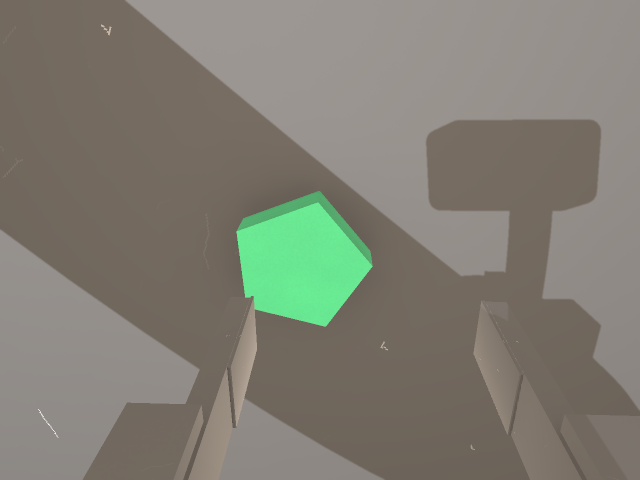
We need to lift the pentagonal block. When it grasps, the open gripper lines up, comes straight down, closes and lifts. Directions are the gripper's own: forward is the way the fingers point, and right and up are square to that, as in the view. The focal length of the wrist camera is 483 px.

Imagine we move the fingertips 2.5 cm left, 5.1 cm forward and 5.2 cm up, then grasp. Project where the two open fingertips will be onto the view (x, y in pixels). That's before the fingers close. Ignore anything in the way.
(206, 141) and (395, 142)

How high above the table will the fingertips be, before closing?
0.5 cm

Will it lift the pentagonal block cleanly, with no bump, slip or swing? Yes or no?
No
